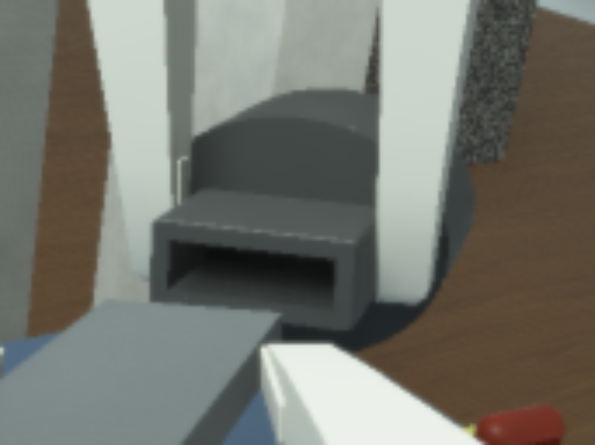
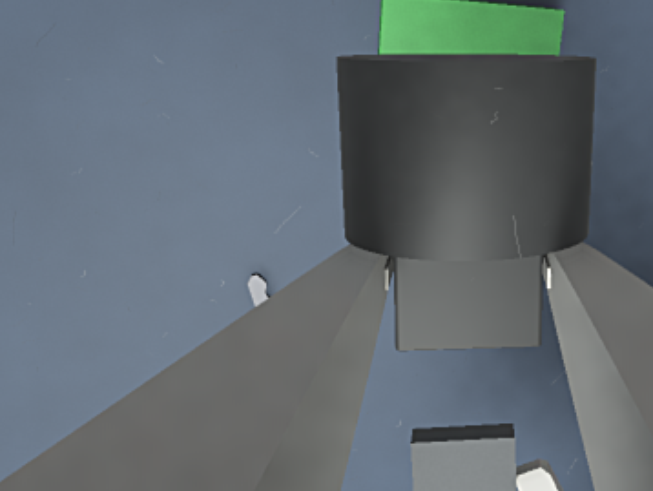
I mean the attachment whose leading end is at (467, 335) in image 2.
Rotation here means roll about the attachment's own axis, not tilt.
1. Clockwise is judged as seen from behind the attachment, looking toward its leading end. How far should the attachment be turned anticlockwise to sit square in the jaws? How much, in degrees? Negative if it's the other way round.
-2
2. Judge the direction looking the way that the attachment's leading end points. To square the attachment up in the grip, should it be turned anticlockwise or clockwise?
clockwise
